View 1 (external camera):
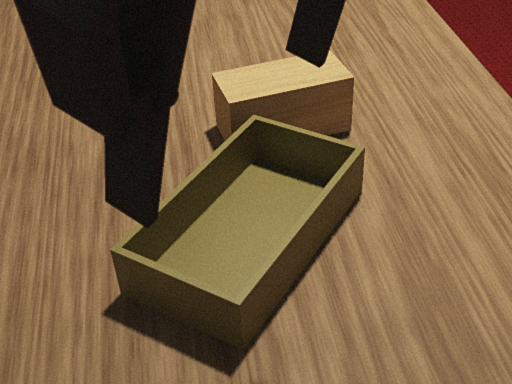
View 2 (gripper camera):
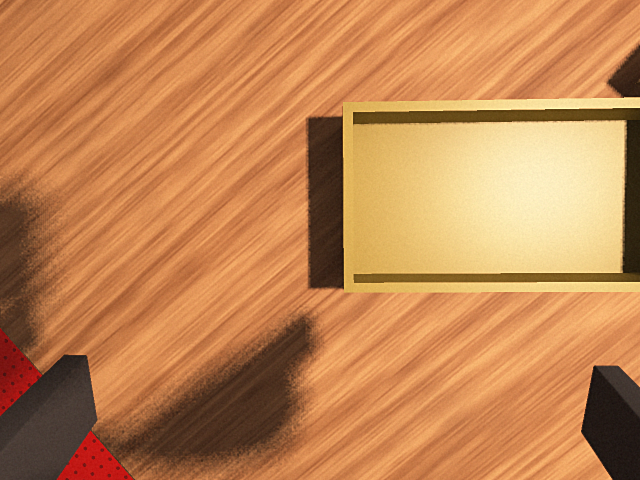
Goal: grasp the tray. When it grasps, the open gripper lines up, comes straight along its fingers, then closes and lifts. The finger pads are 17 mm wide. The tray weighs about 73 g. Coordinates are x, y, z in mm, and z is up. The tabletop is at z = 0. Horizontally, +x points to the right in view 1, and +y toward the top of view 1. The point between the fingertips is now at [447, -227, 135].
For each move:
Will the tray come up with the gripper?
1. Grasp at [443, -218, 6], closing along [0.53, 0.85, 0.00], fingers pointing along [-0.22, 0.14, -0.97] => No.
